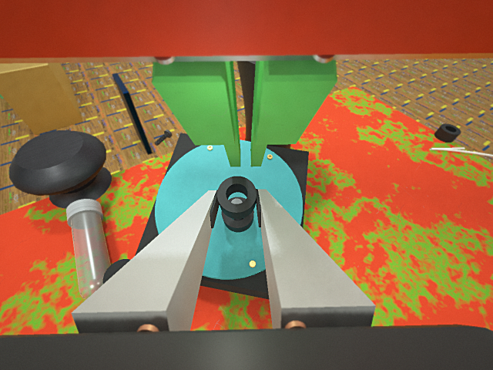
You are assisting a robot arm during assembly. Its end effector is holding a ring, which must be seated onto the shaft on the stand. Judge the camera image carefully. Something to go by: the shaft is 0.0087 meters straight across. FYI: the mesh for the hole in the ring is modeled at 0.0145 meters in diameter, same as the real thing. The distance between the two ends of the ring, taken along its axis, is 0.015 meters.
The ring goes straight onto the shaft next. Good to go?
Yes. It's lined up and straight, so push it straight on.
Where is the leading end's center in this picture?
(237, 201)
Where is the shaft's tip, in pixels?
(236, 204)
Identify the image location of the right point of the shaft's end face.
(242, 203)
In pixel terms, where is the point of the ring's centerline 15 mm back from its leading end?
(236, 193)
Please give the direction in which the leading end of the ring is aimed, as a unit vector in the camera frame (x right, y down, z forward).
[0.00, 0.41, 0.91]
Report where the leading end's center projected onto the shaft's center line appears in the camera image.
(236, 203)
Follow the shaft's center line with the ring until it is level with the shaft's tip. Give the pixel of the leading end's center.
(237, 202)
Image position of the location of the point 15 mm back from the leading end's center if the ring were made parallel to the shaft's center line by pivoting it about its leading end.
(236, 193)
